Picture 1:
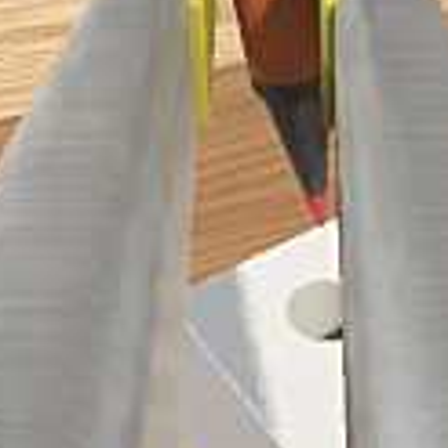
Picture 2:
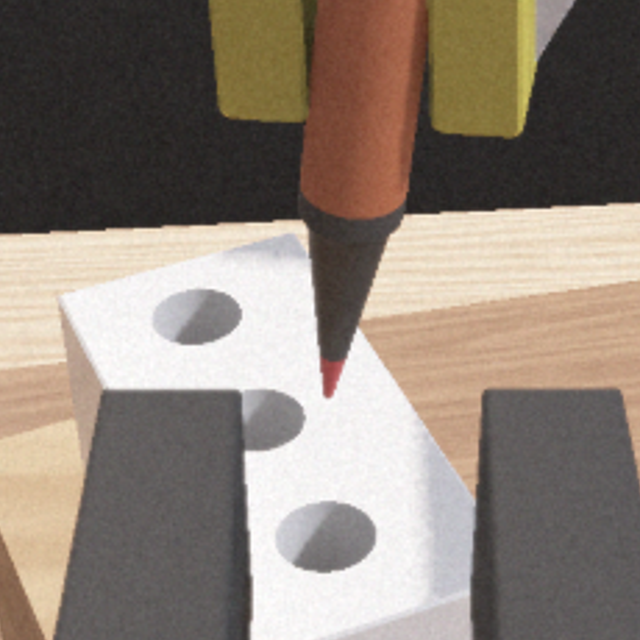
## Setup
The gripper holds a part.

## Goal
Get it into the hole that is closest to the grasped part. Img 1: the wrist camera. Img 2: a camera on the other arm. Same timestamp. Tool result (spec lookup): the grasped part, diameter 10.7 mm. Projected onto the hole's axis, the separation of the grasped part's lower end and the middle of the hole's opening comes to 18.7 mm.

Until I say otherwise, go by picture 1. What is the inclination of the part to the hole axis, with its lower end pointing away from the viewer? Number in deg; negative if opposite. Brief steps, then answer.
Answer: Lower end at (322, 223)
30 mm back along its center line: (287, 45)
If it were straight, that would be at (322, 44)
The difference has a component of 0.6 px away from the viewer
At about 5.1 px/mm, that's 0.6 / 5.1 = 0.1 mm
Its upper end leans asin(0.1 / 30) = 0° that way
=> 0

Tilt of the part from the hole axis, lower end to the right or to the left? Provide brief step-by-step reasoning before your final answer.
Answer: Lower end at (322, 223)
30 mm back along its center line: (287, 45)
If it were straight, that would be at (322, 44)
The difference has a component of 34.4 px to the left
At about 8.3 px/mm, that's 34.4 / 8.3 = 4.1 mm
Its upper end leans asin(4.1 / 30) = 8° that way, so its lower end points to the right
=> Right

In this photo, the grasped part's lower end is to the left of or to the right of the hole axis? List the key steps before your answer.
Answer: Lower end at (322, 223), hole at (327, 310)
Gap along the axis ≈ 18.7 mm
Pushed straight in, it lands at (322, 322)
Its miss has a component of 5.0 px to the left
Scale that way ≈ 7.25 px/mm
Offset = 5.0 / 7.25 = 0.7 mm
=> Left

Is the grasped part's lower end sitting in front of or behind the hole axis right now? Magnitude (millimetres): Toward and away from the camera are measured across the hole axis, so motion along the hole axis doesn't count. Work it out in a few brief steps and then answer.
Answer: Picture 1: lower end at (322, 223), hole at (327, 310)
Picture 2: lower end at (328, 395), hole at (325, 536)
Let g be the gap along the axis, d the offset away from picture 1's camera, and s the offset to the right in picture 1
s ≈ -0.7 mm
In picture 1 it looks 11.0 mm out along the axis: 0.67 g + 0.74 d = 11.0
In picture 2 it looks 14.9 mm out along the axis: 0.72 g - 0.67 d + 0.18 s = 14.9
Solving: g = 18.8 mm, d = -2.2 mm
=> In front, 2.2 mm
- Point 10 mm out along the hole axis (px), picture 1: (327, 259)
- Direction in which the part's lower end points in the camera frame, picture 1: [0.16, 0.83, 0.54]
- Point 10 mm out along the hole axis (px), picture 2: (321, 469)
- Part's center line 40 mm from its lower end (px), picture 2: (365, 87)
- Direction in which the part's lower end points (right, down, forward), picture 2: [-0.10, 0.77, 0.64]
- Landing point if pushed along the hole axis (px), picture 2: (335, 523)
